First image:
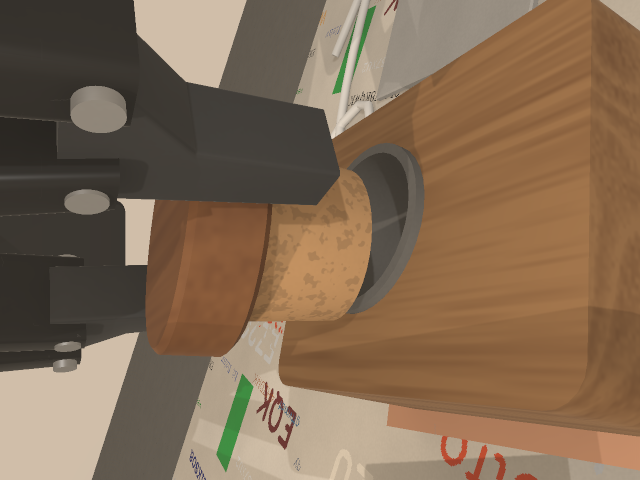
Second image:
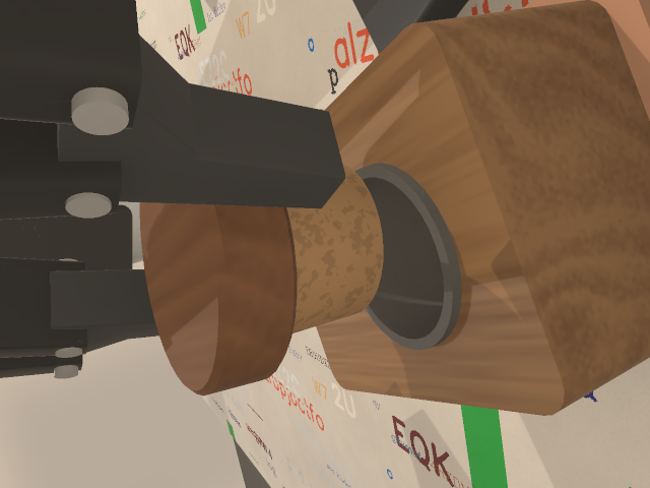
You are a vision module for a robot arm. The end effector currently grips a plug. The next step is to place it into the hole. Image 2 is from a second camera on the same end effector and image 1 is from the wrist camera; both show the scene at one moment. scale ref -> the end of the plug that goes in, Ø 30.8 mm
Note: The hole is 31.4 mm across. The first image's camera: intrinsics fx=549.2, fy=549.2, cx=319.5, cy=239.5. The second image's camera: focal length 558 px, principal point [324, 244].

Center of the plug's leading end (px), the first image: [334, 244]
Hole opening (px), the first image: [358, 225]
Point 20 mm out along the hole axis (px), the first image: [271, 195]
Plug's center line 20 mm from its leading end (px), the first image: [231, 231]
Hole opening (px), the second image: [387, 259]
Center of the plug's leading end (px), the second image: [337, 239]
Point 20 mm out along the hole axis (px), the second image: [293, 293]
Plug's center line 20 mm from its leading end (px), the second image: [238, 252]
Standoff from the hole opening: 6.9 mm
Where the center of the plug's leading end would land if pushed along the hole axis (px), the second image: [367, 229]
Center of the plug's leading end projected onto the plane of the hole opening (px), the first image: [364, 254]
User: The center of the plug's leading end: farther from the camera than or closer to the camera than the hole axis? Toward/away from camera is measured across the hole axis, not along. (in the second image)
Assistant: Farther
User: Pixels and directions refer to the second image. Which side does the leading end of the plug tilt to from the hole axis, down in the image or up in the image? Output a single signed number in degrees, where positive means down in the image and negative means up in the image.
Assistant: 8
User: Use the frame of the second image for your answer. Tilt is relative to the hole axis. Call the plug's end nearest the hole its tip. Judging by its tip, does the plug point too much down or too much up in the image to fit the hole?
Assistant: down
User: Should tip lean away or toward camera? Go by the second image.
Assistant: toward
